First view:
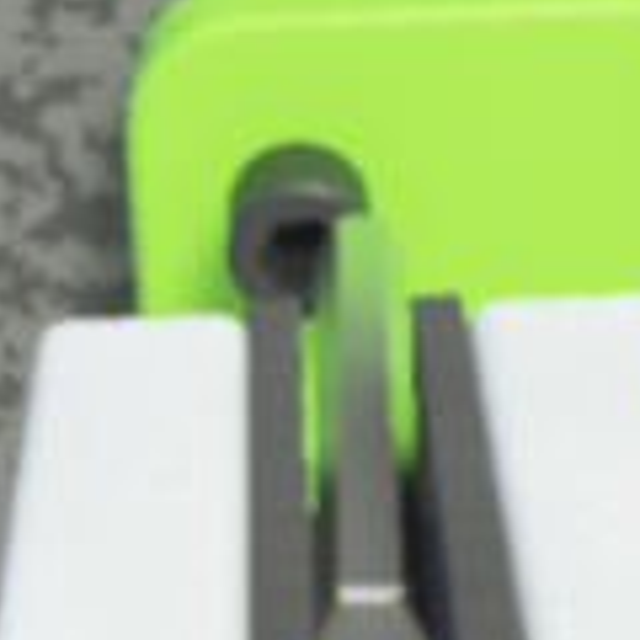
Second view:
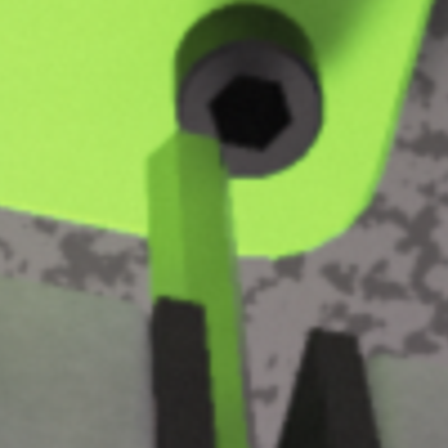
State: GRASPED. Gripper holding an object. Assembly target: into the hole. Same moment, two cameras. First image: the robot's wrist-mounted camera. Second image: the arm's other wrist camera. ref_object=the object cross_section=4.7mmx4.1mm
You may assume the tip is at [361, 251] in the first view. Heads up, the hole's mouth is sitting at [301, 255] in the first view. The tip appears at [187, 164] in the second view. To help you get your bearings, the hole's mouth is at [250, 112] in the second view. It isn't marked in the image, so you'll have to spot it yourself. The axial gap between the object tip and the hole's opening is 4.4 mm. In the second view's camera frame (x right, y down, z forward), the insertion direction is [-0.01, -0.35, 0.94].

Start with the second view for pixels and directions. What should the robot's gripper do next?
Swing the object's back end 6 degrees closer to the camera, pivoting on its tip. Shift the object 3.8 mm right and 0.9 mm closer to the camera. Then slide it straight in.
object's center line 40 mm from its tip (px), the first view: [370, 578]
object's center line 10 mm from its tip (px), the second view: [194, 258]
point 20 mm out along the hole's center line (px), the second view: [272, 261]
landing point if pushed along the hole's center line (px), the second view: [184, 134]
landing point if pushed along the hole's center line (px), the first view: [358, 218]
